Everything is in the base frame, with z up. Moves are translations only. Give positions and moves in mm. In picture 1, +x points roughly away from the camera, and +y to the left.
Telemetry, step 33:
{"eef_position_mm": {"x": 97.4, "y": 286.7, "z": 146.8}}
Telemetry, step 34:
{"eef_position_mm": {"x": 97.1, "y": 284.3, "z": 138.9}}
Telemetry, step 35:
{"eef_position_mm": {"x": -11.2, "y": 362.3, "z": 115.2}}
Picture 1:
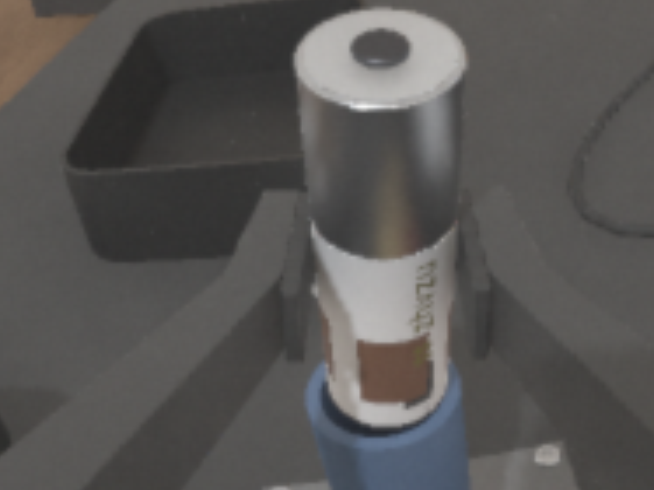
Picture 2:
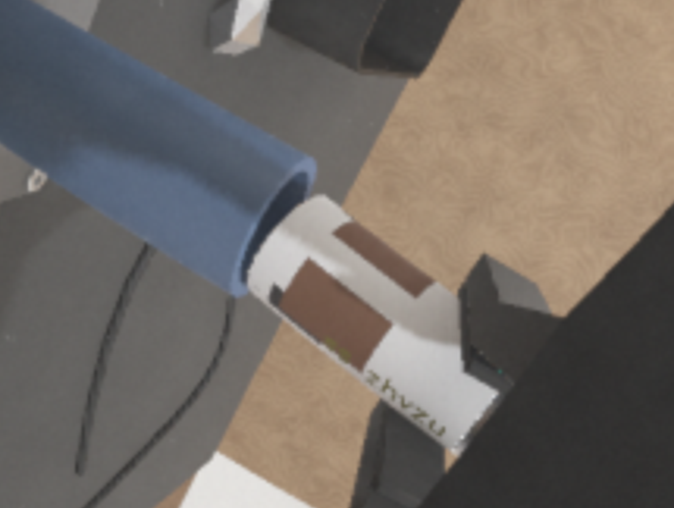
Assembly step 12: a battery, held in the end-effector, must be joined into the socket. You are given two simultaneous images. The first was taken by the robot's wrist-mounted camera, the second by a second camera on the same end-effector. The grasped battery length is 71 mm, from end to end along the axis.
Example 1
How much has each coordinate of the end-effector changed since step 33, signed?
{"x": -108.6, "y": 75.6, "z": -31.6}

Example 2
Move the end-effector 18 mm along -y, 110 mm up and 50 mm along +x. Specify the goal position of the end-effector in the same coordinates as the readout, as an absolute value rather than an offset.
{"x": 38.8, "y": 344.3, "z": 225.2}
